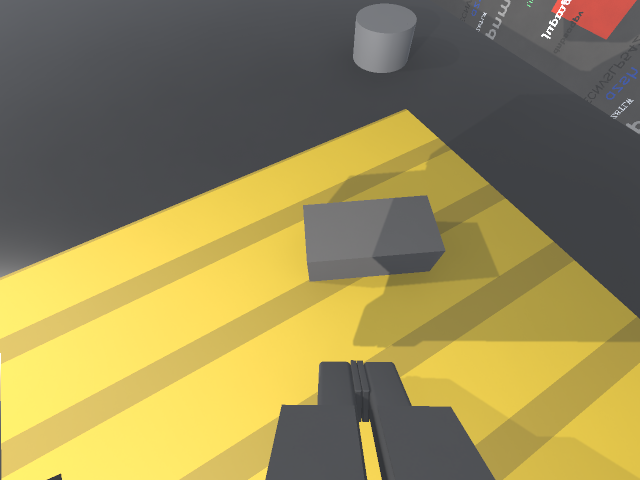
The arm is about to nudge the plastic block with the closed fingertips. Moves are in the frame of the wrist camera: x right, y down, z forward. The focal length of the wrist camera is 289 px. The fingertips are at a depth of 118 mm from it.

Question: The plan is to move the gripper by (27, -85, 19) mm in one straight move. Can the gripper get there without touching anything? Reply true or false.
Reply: true
